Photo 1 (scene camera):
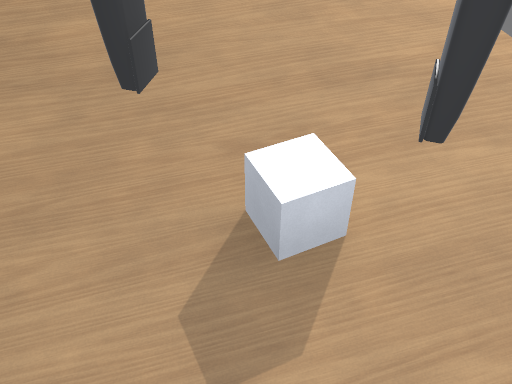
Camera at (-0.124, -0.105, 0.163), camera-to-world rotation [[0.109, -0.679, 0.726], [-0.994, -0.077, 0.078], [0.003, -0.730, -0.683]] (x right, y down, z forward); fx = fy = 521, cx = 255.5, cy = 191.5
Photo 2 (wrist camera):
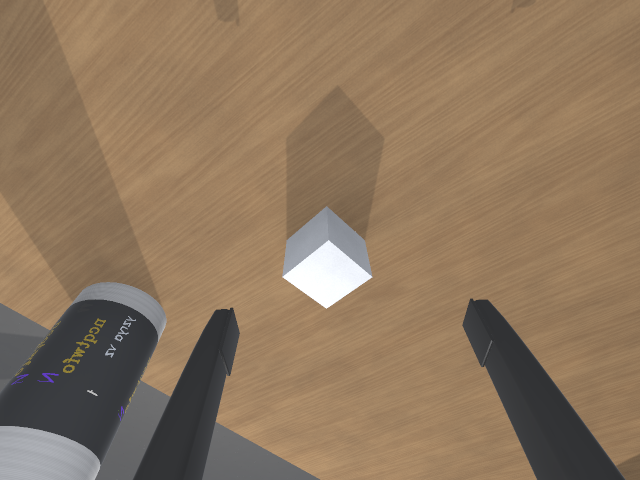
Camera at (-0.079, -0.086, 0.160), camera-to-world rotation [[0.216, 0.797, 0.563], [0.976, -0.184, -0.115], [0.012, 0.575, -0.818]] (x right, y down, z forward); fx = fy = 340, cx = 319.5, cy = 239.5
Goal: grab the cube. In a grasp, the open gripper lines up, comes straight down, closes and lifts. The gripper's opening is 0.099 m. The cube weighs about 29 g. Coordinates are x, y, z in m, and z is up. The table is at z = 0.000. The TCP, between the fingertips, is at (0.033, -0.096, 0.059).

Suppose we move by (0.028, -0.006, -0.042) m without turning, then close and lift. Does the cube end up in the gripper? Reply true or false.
false

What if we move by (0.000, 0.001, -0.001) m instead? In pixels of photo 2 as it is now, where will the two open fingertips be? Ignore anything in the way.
(239, 318) and (467, 310)

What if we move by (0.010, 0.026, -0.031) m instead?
(303, 279) and (495, 272)

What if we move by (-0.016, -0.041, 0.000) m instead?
(132, 311) and (367, 302)

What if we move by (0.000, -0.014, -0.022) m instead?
(217, 291) and (419, 283)

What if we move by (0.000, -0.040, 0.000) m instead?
(151, 334) and (372, 326)

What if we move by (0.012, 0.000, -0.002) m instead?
(246, 334) and (463, 326)

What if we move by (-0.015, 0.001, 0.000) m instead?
(225, 295) and (469, 286)
